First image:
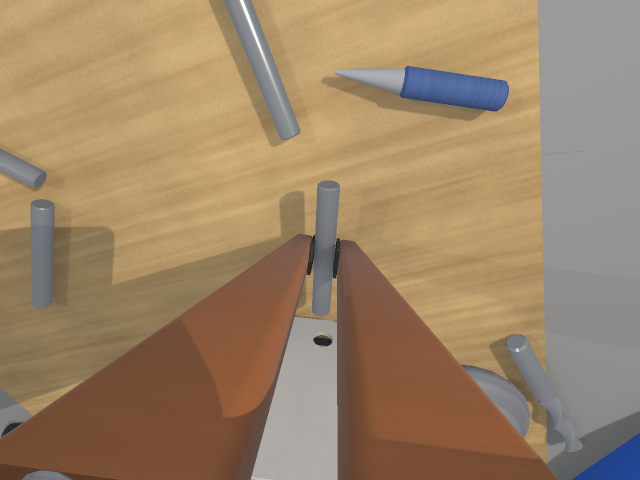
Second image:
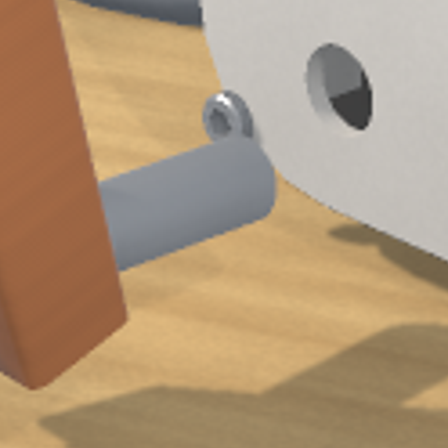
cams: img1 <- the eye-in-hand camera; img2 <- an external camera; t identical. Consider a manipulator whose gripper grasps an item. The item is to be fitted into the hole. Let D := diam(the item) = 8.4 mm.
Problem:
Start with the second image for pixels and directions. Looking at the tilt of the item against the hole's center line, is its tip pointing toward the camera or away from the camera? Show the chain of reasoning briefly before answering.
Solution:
If it were straight, the item would be seen about 53° from end-on
It's seen about 49° from end-on
Its tail end leans 53 - 49 = 4° toward the camera, so its tip points away from the camera
Final answer: Away
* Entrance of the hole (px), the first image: (322, 339)
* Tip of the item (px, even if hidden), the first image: (320, 310)
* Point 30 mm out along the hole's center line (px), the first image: (329, 289)
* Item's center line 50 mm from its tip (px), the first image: (326, 217)
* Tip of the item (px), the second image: (249, 176)
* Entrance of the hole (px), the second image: (339, 90)
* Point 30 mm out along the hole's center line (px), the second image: (101, 179)
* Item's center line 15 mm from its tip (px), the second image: (132, 218)
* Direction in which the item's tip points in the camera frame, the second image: [0.75, -0.28, 0.61]
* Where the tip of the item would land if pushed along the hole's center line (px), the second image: (357, 135)
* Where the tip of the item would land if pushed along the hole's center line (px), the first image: (318, 332)
